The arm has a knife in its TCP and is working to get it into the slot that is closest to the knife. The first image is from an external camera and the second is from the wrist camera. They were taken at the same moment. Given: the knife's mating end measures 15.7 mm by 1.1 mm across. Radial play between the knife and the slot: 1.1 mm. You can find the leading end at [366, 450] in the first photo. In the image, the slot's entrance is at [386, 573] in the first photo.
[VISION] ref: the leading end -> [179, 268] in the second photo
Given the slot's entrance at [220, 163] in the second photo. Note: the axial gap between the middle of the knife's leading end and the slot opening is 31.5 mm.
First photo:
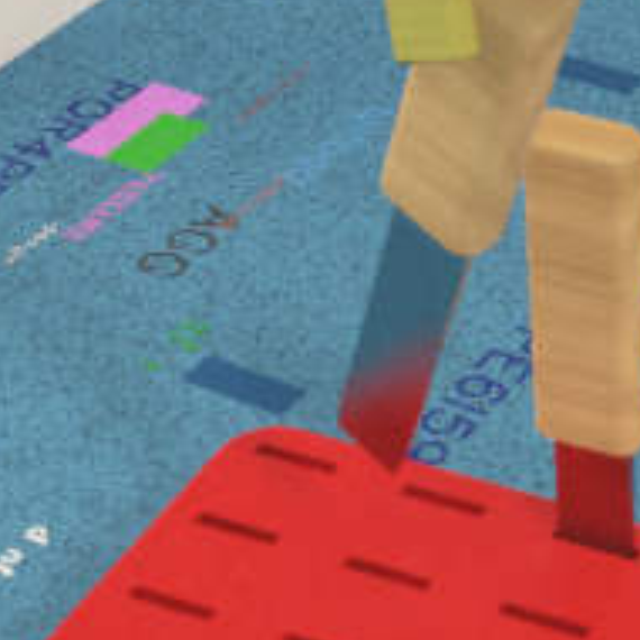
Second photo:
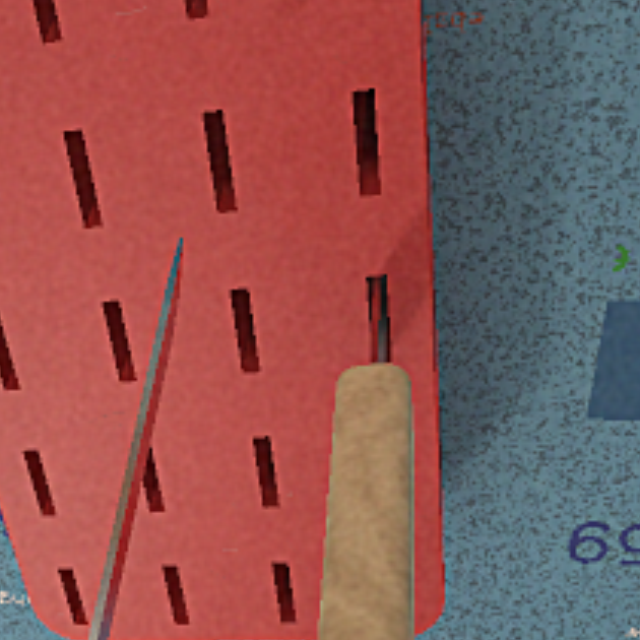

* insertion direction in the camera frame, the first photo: [0.02, 0.77, 0.64]
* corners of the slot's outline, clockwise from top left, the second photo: [201, 112], [222, 109], [237, 211], [217, 213]
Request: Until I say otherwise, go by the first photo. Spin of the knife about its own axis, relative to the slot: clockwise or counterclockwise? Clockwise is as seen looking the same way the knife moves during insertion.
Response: clockwise
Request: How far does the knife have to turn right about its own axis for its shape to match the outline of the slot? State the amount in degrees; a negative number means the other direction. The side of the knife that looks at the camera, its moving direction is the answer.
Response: 15
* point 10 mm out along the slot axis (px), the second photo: [213, 193]
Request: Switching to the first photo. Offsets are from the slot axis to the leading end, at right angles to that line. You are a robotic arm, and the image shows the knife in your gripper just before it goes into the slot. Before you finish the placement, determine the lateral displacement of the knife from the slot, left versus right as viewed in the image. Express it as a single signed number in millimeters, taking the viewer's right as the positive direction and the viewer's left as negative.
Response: -1.3 mm
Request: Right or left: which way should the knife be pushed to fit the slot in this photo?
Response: It should be pushed to the right.
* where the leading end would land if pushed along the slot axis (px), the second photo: [203, 166]
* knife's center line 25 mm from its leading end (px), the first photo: [392, 366]
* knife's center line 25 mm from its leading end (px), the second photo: [147, 413]
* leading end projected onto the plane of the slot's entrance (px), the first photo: [380, 582]
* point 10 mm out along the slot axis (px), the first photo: [382, 532]
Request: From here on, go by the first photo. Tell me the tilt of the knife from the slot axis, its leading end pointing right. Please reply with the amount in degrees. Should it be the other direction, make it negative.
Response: -13
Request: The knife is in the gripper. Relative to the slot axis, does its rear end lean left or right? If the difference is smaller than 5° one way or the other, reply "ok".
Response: right
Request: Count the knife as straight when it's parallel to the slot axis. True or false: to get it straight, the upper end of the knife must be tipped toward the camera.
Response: False
